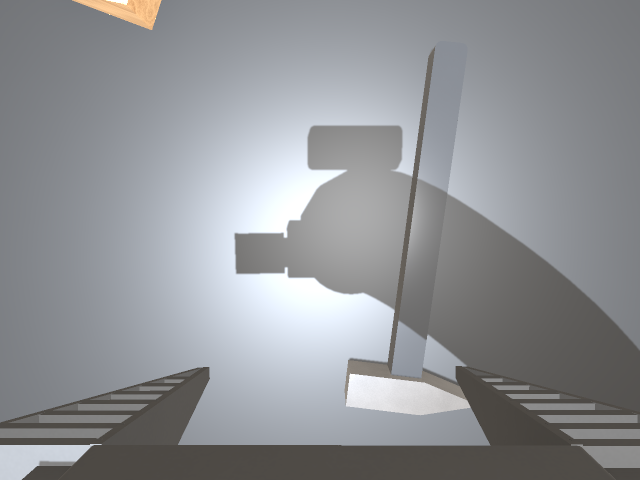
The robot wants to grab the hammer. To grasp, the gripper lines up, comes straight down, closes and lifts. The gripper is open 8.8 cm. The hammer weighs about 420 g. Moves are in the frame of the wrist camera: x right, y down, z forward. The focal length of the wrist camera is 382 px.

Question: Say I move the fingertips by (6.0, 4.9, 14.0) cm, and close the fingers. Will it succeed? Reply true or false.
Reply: false

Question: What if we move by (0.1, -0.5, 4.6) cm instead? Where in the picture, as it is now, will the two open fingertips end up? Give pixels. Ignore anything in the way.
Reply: (238, 328) and (422, 327)

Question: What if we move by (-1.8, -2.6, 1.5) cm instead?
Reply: (175, 295) and (395, 293)

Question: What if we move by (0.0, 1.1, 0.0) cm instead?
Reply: (209, 402) and (455, 401)

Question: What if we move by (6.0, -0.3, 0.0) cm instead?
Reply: (376, 364) and (625, 363)

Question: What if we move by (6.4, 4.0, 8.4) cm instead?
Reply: (362, 391) and (515, 391)

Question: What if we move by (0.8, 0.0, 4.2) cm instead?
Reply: (252, 341) and (440, 340)

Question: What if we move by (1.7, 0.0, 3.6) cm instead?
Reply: (269, 345) and (464, 344)

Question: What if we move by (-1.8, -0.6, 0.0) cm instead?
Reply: (159, 356) and (404, 355)
